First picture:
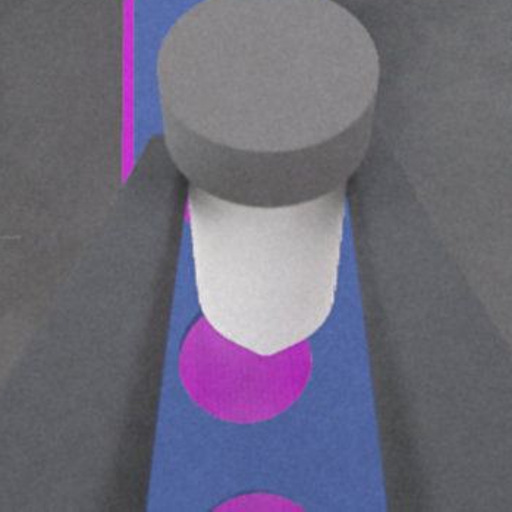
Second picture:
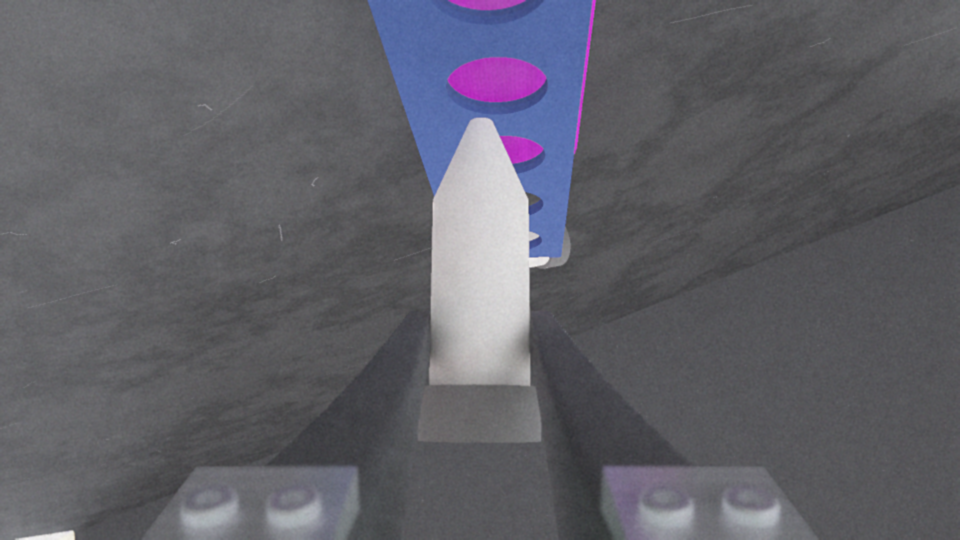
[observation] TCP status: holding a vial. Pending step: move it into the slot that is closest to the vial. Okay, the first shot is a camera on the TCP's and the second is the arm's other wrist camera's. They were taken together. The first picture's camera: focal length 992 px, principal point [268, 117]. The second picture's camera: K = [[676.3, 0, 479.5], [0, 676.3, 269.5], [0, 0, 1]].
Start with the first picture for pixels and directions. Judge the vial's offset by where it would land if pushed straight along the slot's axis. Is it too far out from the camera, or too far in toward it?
Too far in toward the camera, 1 mm.
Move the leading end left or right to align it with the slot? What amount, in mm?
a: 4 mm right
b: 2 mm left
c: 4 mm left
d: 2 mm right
c
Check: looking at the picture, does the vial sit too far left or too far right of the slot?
Too far right
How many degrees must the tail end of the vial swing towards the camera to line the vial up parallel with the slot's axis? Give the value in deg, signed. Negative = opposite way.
+5
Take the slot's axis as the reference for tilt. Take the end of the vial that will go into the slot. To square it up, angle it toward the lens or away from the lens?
Away from the lens
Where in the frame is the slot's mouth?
[245, 355]
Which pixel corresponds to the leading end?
[266, 340]
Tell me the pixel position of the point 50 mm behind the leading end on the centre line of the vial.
[267, 204]
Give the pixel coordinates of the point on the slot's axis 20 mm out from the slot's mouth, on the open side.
[243, 319]
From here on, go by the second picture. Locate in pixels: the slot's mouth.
[496, 87]
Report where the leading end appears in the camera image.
[481, 122]
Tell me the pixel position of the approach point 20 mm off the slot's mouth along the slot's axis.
[497, 151]
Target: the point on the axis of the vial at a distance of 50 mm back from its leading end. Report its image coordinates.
[480, 302]
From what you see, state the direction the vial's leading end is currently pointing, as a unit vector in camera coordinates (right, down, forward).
[0.01, -0.98, 0.22]
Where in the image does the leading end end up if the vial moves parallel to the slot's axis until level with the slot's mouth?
[481, 85]
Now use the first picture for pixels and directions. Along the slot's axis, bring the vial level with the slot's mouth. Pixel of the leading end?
[266, 360]
